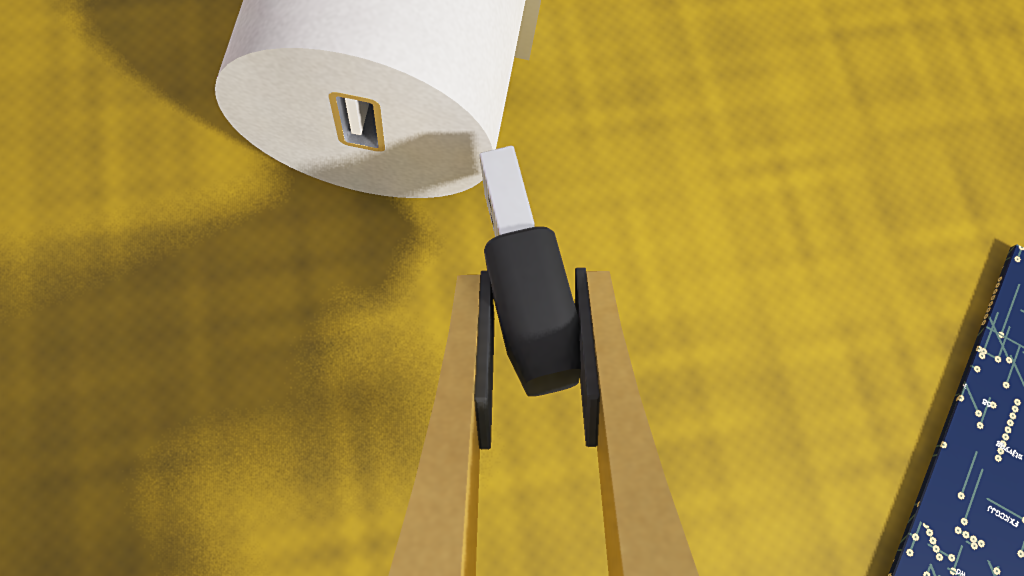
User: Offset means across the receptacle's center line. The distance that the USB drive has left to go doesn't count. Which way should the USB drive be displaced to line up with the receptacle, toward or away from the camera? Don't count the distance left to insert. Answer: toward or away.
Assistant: away
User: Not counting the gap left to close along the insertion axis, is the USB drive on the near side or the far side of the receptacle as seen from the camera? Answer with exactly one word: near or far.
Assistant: near
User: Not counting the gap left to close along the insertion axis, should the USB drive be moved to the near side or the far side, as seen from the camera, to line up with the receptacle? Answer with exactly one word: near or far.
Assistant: far
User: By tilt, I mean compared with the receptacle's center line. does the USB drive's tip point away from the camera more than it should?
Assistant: yes
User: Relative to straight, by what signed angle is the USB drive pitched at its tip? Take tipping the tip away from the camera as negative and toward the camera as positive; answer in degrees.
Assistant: -6°
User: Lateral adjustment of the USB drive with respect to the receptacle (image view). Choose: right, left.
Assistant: Left
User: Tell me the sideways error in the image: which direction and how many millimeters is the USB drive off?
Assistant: Right, 20 mm
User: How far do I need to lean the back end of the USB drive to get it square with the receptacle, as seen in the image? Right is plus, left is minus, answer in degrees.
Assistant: -22°
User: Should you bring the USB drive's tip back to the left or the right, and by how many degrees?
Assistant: The right, 22°
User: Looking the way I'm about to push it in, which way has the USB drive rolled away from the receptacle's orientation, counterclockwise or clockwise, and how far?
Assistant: Counterclockwise, 7°.
